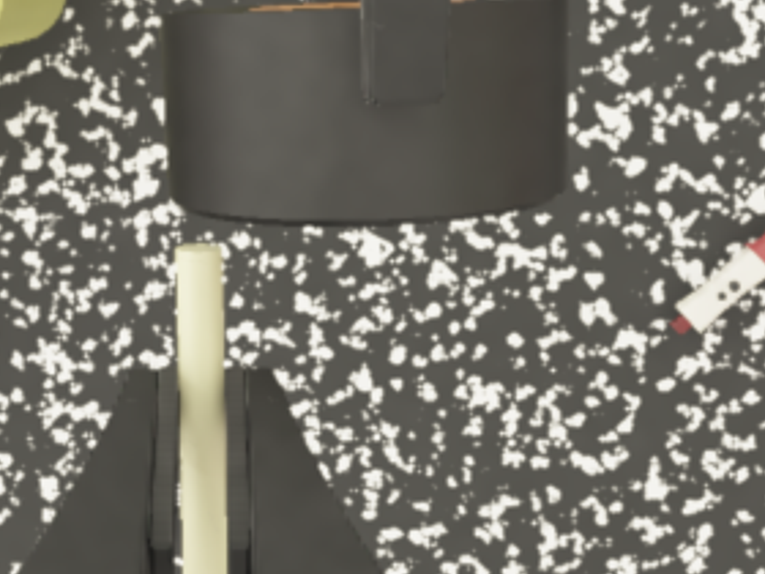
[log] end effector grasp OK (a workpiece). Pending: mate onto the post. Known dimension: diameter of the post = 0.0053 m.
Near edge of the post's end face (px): [198, 252]
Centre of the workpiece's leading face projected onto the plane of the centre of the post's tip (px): [364, 263]
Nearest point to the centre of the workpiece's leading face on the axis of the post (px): [198, 182]
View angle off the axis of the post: 79.5°
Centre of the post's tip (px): [199, 247]
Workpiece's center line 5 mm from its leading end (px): [364, 146]
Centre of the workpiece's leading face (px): [365, 193]
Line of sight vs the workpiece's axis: 81.1°
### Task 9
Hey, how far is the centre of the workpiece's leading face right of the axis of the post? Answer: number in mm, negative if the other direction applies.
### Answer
18.5
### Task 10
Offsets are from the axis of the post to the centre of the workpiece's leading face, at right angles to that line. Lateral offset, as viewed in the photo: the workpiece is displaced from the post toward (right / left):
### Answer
Right
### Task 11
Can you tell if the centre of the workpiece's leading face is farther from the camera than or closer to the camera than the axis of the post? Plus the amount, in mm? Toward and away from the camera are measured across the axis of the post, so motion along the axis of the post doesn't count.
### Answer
Closer, 9.9 mm
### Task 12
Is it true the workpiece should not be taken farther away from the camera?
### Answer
No
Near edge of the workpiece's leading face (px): [379, 228]
